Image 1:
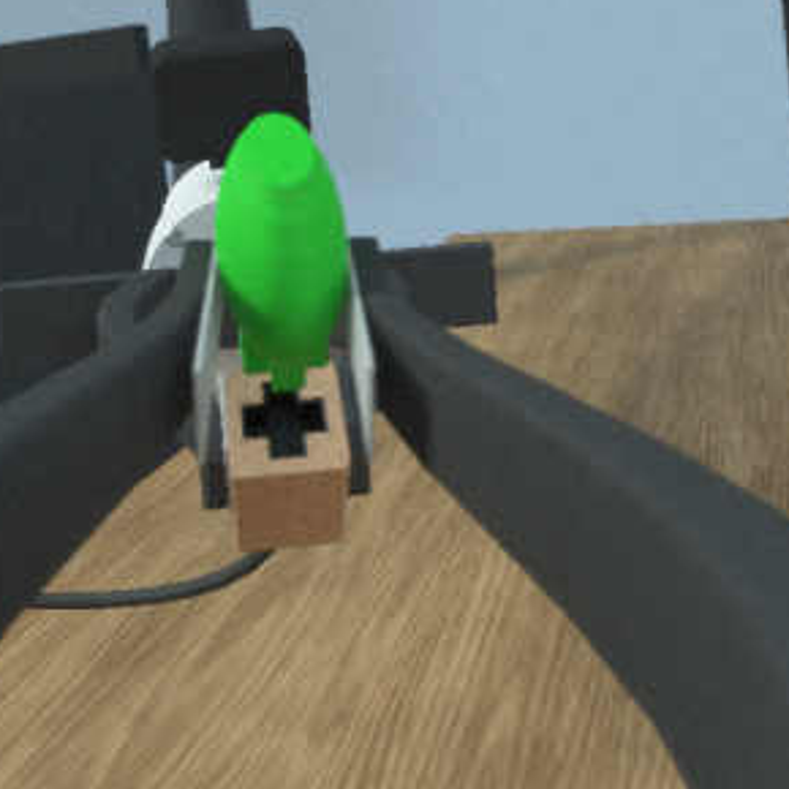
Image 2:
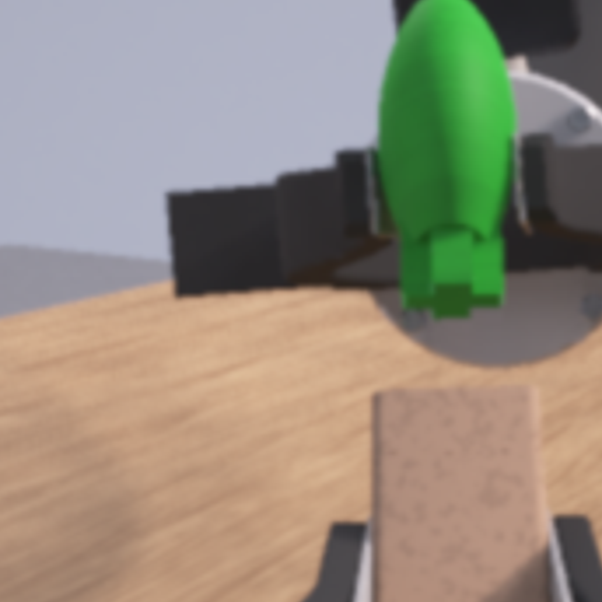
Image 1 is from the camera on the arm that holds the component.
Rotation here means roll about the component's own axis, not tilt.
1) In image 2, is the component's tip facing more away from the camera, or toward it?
Toward
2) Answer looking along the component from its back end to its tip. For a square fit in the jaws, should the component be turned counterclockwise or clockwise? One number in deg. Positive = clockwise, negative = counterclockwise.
6.6
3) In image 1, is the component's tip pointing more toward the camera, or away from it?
Away
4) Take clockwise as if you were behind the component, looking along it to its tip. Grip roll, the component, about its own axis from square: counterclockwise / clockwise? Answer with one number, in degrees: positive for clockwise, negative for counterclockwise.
-6.6
